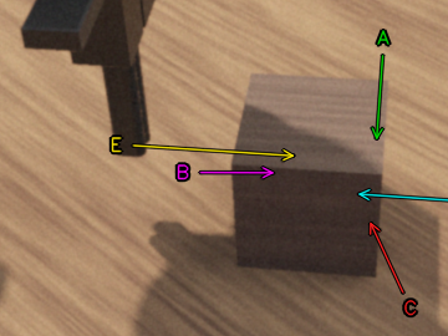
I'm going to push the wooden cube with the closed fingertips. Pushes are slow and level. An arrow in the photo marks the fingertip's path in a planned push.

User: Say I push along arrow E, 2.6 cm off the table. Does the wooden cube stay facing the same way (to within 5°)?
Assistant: Yes.
